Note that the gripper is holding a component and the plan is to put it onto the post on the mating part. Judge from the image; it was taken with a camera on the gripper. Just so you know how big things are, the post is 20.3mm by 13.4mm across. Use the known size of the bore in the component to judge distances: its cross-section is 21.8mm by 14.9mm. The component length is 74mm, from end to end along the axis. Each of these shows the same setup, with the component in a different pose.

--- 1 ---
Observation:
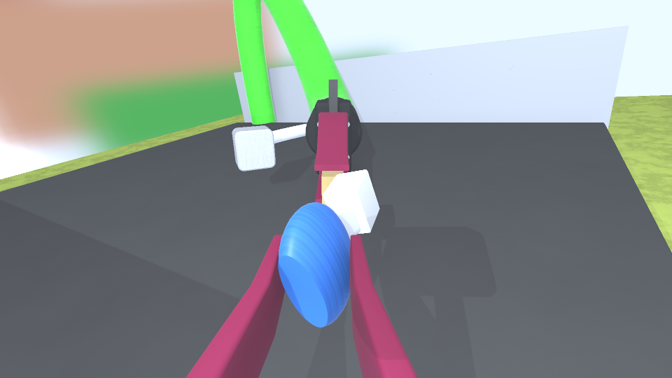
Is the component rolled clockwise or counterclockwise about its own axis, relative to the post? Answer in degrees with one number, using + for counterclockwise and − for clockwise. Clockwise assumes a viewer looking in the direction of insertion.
18
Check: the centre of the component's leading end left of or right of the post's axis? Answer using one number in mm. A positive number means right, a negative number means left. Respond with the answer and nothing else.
15.2
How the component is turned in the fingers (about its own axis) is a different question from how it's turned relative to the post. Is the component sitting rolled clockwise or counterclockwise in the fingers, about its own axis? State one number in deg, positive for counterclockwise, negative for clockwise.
20
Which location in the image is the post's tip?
(332, 191)
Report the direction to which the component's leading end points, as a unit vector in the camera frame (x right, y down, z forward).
[0.32, -0.49, 0.81]

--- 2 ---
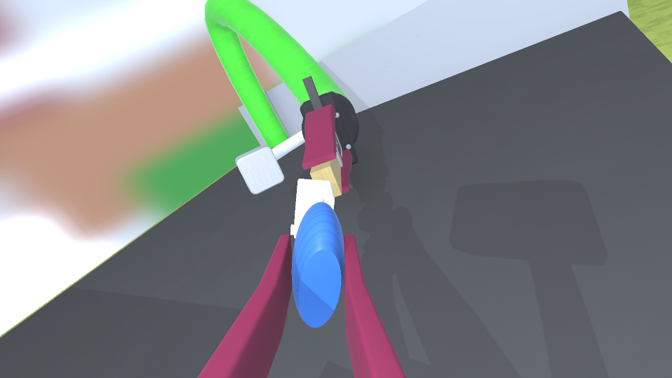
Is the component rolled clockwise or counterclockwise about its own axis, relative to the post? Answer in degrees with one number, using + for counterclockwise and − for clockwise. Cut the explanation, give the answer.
-28
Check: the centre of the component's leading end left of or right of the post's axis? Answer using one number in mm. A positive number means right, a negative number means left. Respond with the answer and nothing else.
-6.7
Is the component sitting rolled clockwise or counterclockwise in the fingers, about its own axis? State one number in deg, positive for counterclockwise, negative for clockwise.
-7
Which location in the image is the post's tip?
(326, 184)
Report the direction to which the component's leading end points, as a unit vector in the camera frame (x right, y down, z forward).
[-0.10, -0.40, 0.91]

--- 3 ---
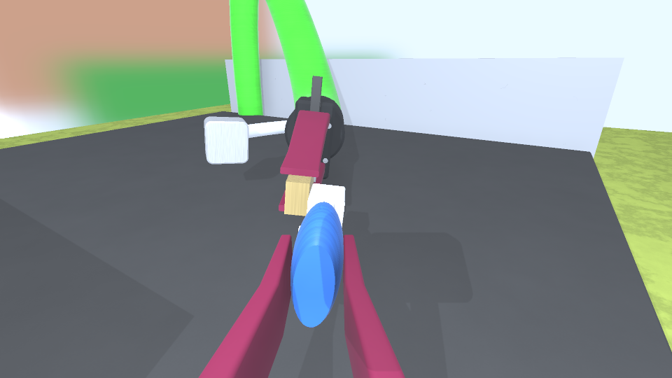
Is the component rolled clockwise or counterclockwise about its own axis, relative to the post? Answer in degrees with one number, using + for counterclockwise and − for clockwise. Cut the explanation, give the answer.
0
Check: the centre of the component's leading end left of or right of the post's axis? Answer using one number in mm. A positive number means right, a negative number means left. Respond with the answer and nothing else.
17.5
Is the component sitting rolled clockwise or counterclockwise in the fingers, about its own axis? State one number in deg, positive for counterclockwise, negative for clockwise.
-6
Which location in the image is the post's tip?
(296, 199)
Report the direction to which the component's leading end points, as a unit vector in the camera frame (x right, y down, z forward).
[0.04, -0.35, 0.94]

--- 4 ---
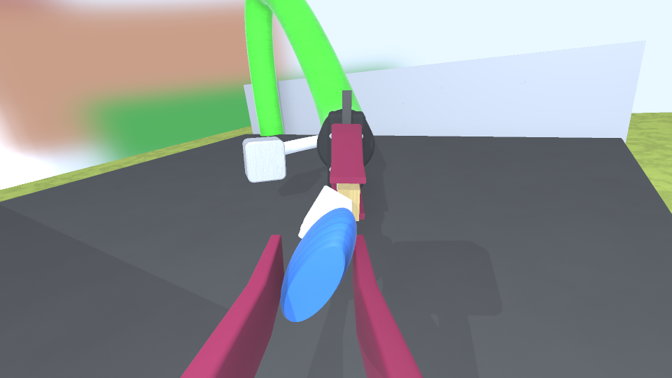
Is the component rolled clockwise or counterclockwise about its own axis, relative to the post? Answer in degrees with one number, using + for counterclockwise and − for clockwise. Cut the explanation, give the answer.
-30
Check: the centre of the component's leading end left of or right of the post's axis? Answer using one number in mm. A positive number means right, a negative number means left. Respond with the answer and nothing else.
-11.9
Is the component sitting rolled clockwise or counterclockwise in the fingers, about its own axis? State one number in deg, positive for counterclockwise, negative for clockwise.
-31
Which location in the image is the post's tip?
(348, 205)
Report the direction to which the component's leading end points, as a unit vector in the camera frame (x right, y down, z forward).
[0.04, -0.30, 0.95]

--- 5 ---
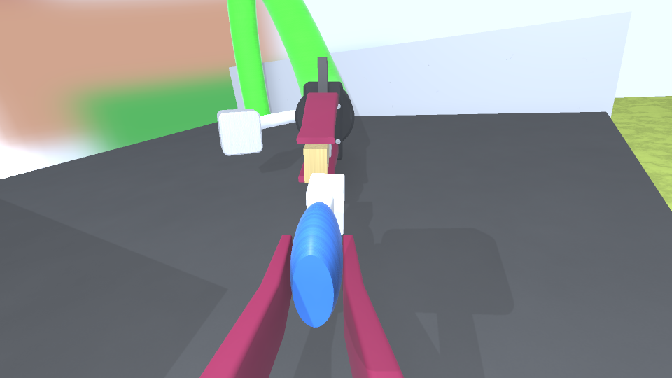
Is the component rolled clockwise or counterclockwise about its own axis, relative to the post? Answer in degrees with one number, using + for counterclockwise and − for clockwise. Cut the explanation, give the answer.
0
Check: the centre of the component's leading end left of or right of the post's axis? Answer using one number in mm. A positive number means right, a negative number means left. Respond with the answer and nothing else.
9.1
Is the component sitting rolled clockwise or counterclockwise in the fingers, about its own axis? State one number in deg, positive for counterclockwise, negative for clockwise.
0
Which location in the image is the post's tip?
(315, 166)
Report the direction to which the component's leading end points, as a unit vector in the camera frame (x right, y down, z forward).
[0.05, -0.47, 0.88]

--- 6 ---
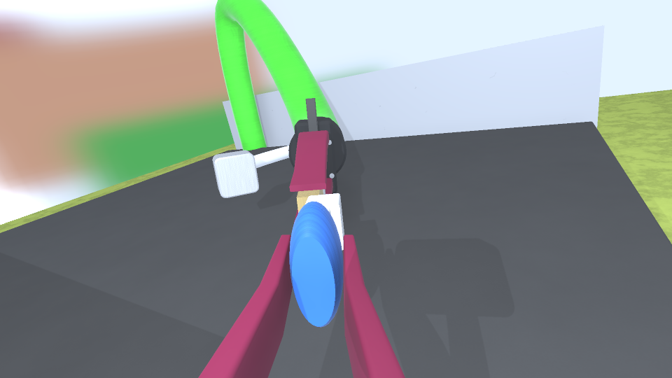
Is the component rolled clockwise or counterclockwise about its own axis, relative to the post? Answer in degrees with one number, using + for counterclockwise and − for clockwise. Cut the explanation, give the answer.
2
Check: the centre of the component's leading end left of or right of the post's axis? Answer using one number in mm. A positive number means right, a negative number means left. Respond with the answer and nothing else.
10.0
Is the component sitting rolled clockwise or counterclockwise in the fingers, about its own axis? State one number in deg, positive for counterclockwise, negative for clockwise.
6
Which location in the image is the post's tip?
(309, 212)
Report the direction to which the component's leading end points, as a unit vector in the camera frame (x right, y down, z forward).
[0.03, -0.24, 0.97]
